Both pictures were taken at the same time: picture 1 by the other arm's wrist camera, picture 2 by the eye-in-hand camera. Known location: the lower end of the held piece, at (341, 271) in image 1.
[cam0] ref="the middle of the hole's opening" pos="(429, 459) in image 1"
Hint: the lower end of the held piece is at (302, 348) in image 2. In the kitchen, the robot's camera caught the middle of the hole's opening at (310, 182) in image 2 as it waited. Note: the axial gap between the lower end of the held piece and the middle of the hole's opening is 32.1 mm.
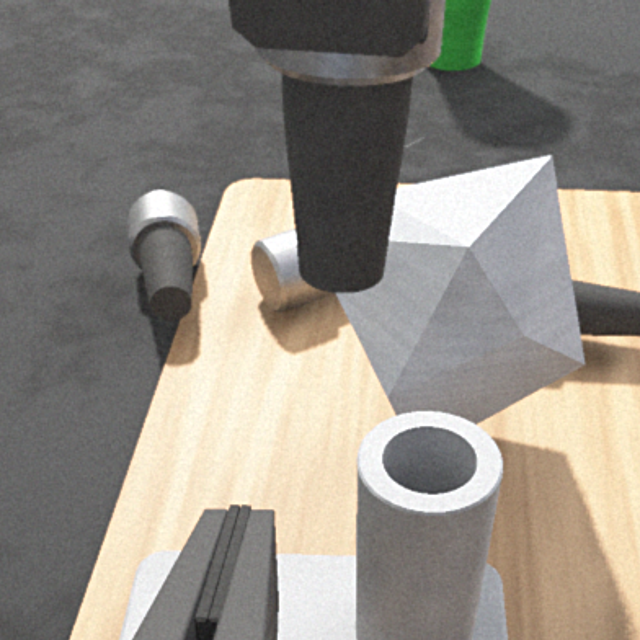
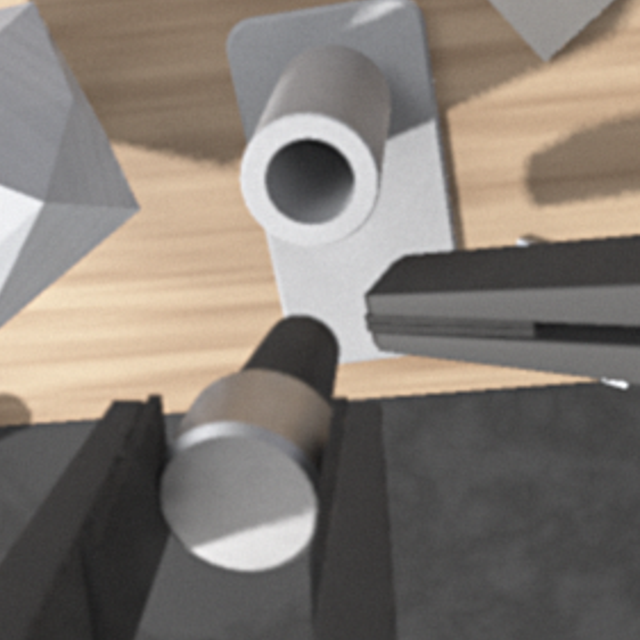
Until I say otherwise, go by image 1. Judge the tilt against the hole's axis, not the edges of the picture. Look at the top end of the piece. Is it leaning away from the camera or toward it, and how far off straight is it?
Away from the camera, 4.2 degrees
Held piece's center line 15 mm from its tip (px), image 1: (344, 150)
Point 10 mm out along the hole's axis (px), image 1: (434, 409)
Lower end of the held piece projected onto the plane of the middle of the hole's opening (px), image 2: (322, 258)
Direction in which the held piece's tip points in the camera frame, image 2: [0.13, -0.45, 0.89]
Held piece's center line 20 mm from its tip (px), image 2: (273, 418)

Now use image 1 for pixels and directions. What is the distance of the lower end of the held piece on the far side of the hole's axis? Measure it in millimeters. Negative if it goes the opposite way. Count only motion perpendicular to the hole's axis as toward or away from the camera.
0.1
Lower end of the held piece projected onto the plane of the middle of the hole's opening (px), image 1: (343, 455)
